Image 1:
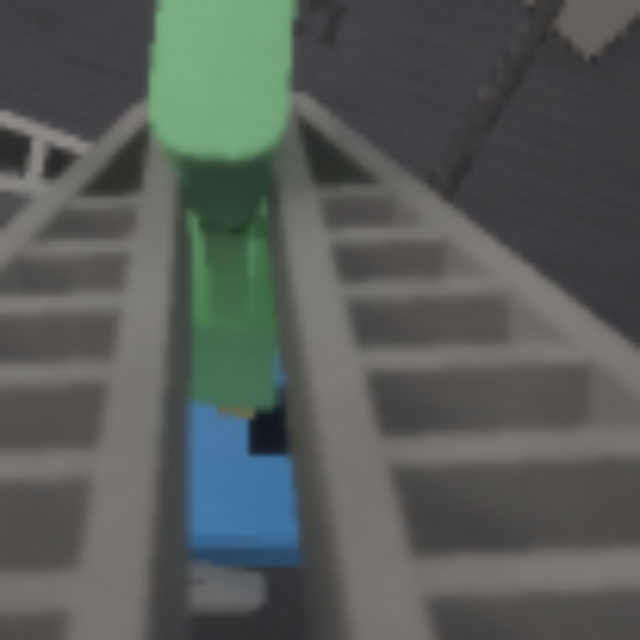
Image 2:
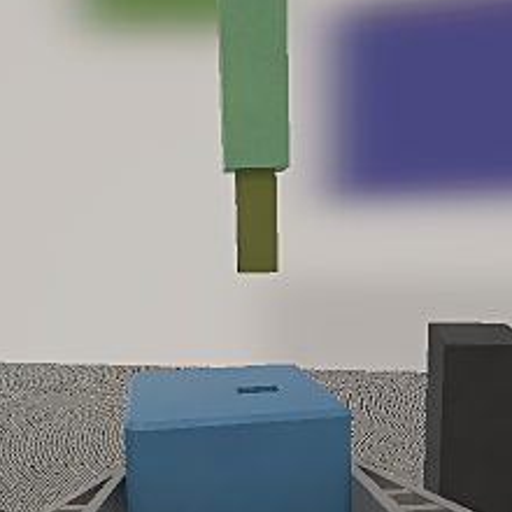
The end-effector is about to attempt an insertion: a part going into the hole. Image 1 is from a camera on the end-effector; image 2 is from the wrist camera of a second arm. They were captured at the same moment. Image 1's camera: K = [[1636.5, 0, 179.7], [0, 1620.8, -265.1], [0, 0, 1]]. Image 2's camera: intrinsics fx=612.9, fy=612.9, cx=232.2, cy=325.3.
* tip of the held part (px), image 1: [238, 383]
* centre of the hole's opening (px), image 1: [269, 420]
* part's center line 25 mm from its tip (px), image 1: [235, 318]
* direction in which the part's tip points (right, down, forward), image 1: [0.04, 0.53, 0.84]
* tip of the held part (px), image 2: [257, 272]
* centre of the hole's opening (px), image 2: [257, 389]
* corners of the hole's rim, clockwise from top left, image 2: [235, 388], [275, 385], [280, 391], [238, 394]
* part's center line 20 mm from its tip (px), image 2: [254, 132]
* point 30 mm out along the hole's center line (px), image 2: [252, 193]
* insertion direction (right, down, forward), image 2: [0.03, 0.99, 0.14]
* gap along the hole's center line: 18 mm
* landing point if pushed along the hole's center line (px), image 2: [260, 394]
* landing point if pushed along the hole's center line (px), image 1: [239, 420]

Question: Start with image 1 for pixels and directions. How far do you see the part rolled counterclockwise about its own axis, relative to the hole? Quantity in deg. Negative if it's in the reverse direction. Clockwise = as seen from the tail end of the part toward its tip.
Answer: -3.8

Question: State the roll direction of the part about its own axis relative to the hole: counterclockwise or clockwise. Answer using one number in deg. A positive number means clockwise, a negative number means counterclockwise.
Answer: 3.8

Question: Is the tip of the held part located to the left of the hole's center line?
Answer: yes

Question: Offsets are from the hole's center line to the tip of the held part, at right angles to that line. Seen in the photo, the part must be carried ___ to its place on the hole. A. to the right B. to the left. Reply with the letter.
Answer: A

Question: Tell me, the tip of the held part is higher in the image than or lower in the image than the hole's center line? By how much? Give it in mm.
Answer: 0 mm
